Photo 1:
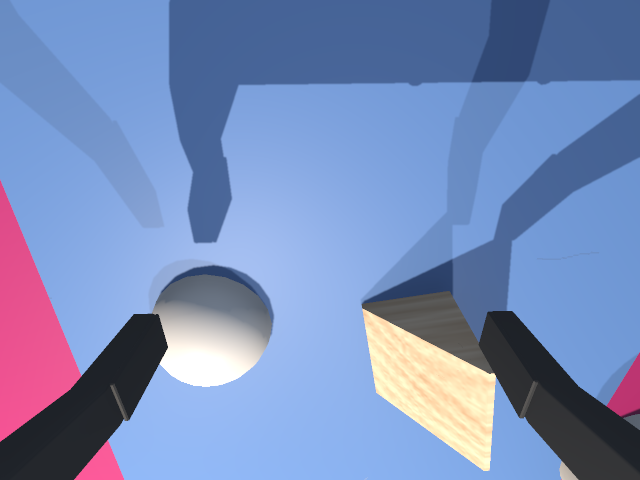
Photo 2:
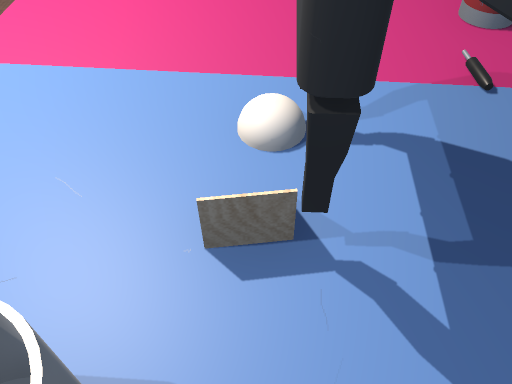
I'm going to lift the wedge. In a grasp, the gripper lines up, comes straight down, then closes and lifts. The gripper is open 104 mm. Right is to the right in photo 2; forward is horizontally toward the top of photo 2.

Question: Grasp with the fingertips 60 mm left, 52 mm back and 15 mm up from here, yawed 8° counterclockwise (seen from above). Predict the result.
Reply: The fingers miss it, and close on air.
